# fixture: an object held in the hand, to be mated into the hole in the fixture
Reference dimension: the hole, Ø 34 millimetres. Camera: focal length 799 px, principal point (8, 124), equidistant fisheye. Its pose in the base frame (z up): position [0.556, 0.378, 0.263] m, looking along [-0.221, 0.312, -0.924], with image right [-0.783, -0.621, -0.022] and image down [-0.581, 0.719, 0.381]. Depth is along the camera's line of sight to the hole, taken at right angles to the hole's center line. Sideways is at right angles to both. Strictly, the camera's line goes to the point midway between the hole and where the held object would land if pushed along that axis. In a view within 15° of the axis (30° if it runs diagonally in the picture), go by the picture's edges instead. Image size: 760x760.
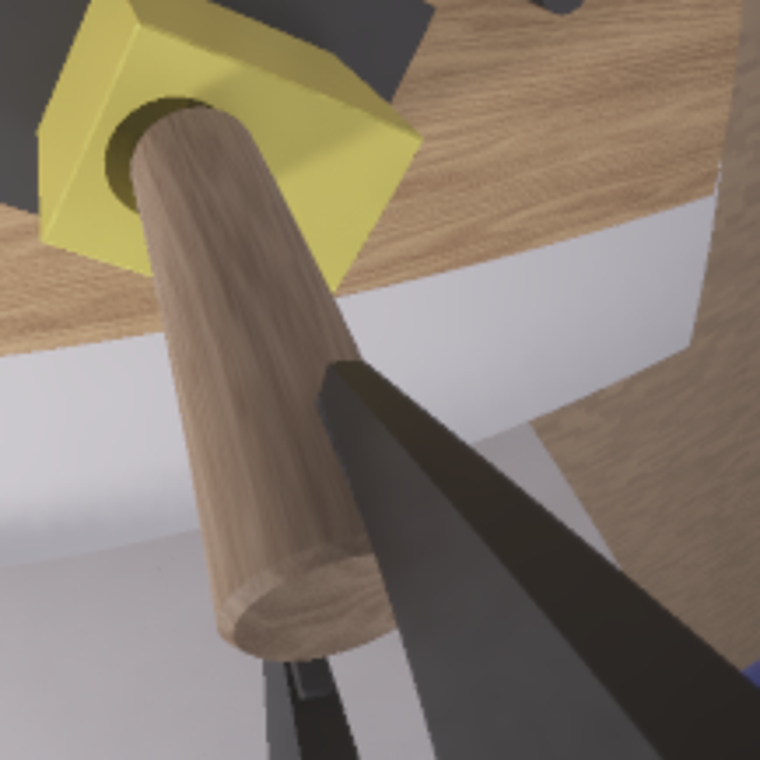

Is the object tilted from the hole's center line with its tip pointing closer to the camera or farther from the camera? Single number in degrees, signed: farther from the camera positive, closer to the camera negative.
-3
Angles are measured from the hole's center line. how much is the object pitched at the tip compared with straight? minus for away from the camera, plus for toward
+3°
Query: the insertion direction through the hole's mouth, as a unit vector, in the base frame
[0.00, 0.00, -1.00]
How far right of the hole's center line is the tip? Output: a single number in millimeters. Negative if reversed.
5
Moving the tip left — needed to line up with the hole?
yes
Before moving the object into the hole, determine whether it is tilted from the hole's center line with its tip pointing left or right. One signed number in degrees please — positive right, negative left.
2
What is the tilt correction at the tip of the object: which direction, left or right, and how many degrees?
Left, 2°
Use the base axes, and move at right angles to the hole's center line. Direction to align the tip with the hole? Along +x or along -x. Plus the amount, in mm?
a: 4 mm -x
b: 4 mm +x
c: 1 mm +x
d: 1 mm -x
b
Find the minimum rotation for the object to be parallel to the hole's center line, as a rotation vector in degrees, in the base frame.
[3, 2, 0]
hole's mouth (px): (172, 160)
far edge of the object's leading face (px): (211, 206)
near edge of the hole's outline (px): (147, 102)
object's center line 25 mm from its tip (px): (213, 216)
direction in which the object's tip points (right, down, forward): [0.03, -0.43, 0.90]
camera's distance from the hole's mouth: 19.9 cm
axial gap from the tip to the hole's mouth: 2 mm
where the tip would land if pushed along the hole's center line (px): (192, 159)
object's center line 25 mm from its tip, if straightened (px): (214, 211)
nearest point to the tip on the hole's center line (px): (173, 163)
